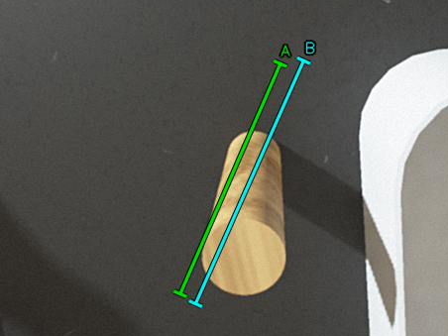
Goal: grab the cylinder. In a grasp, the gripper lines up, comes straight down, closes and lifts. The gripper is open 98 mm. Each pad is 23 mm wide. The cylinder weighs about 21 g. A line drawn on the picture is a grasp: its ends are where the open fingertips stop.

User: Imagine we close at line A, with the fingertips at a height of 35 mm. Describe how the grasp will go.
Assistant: It's held firmly, and lifts cleanly.
